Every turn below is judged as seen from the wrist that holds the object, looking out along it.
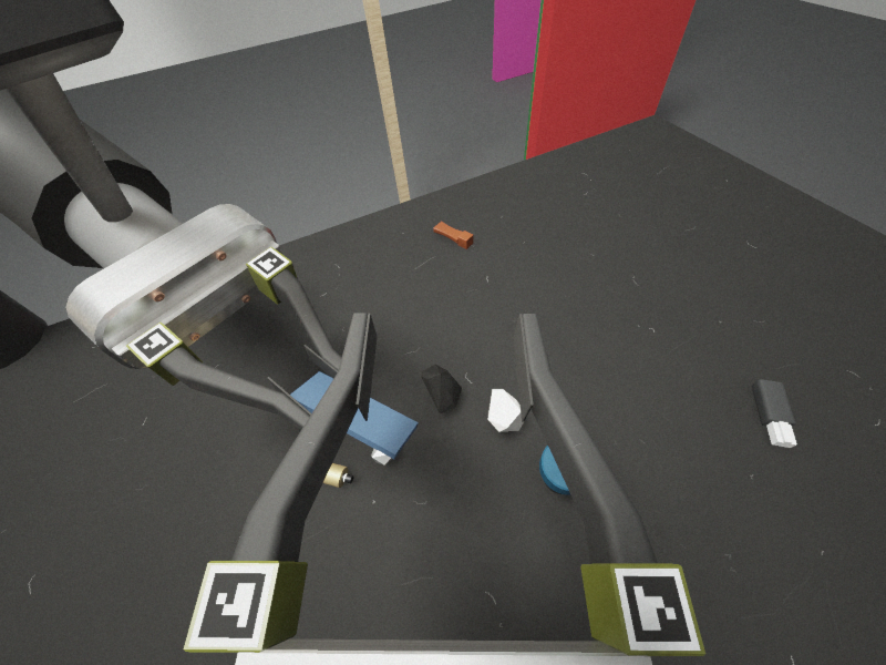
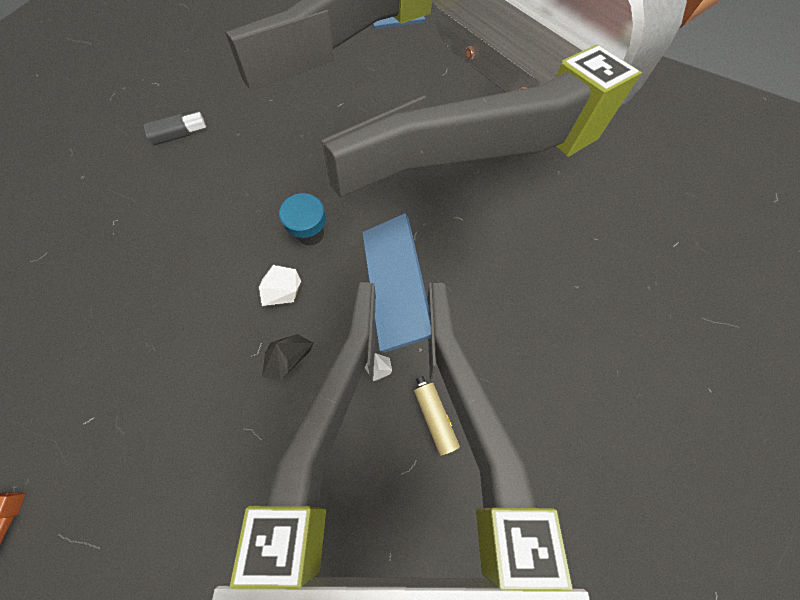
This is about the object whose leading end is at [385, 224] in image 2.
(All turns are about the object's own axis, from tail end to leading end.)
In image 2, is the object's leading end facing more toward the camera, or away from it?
Away

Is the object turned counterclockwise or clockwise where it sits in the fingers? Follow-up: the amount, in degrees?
Counterclockwise, 25°

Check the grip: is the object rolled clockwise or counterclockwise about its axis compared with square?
Counterclockwise
